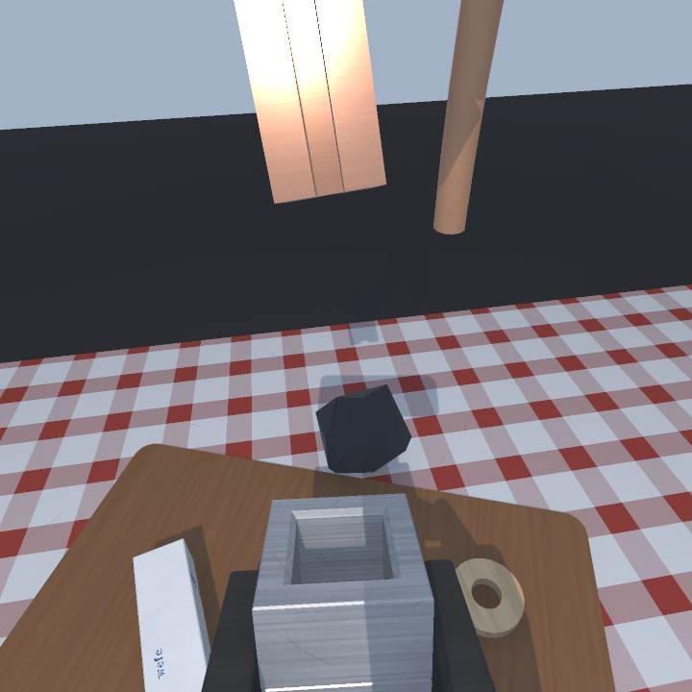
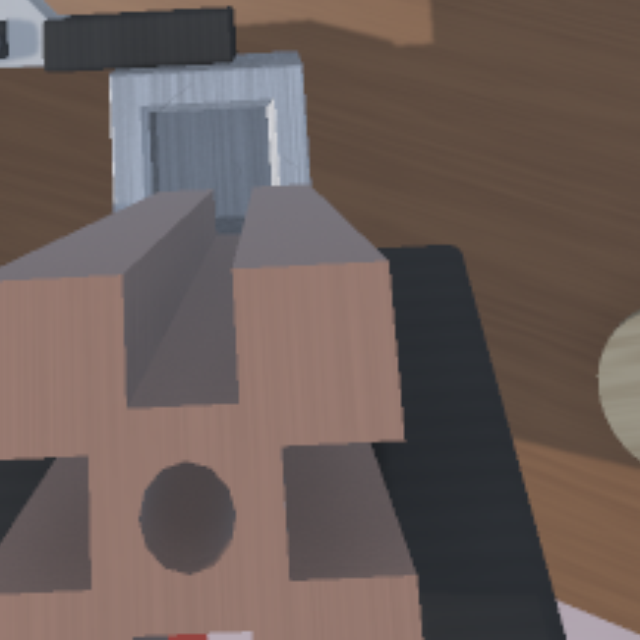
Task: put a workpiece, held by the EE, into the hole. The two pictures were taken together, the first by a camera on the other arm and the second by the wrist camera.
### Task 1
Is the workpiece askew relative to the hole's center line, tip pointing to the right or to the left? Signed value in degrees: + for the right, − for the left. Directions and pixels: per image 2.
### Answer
0
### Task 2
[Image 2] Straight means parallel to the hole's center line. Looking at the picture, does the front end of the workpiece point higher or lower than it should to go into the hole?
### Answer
lower
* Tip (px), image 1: (329, 194)
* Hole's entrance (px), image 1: (340, 541)
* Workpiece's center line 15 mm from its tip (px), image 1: (316, 111)
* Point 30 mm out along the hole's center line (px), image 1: (335, 423)
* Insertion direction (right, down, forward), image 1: [0.03, 0.96, 0.29]
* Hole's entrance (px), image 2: (211, 173)
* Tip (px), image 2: (238, 271)
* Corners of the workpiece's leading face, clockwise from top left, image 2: (158, 192), (308, 184), (321, 353), (164, 361)
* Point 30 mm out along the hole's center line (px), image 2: (205, 203)
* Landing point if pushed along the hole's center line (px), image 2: (242, 176)
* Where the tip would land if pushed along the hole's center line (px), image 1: (343, 525)
